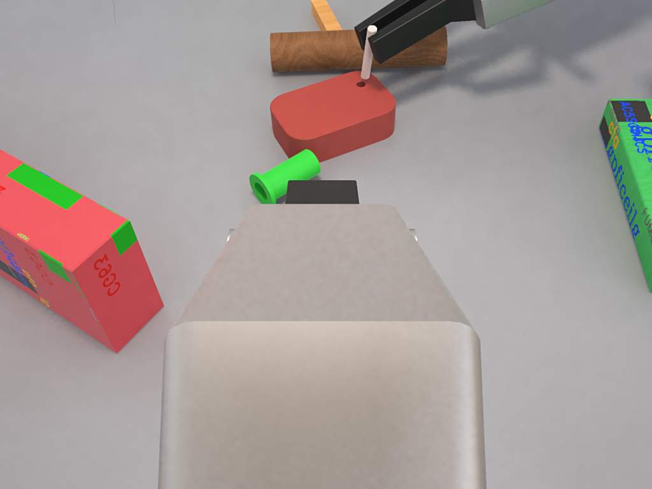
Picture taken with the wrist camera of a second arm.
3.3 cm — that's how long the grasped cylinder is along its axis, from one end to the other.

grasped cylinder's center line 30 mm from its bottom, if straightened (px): (365, 23)
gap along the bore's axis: 3.7 mm

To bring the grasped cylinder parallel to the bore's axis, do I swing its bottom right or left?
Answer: right

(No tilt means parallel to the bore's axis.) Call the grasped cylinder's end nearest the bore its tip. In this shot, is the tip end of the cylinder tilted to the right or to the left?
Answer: It's tilted to the left.
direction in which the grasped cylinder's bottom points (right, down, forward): [-0.05, 0.47, 0.88]
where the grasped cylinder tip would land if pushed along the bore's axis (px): (365, 82)

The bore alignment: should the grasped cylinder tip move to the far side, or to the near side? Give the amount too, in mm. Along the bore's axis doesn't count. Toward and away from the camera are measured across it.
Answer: near side, 1.2 mm

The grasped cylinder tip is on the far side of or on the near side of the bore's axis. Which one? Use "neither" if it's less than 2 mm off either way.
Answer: neither
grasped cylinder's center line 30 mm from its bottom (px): (371, 32)

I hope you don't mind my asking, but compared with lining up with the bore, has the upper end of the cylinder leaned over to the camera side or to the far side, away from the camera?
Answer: Camera side

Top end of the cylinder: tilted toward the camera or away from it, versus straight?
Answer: Toward
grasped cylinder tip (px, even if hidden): (365, 76)
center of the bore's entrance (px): (361, 84)
